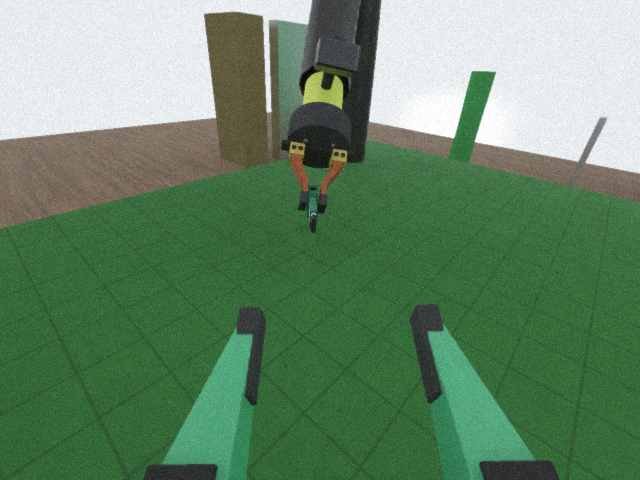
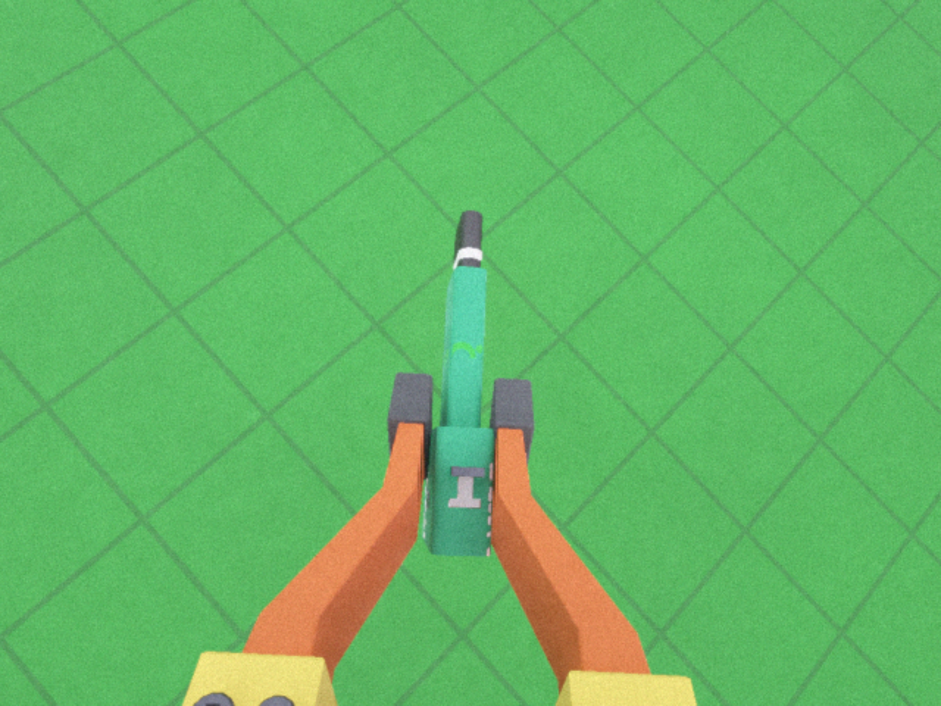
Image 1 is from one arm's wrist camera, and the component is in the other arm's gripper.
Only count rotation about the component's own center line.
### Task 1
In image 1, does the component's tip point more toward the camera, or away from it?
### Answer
Toward
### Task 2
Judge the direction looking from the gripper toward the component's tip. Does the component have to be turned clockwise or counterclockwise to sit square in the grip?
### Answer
Counterclockwise
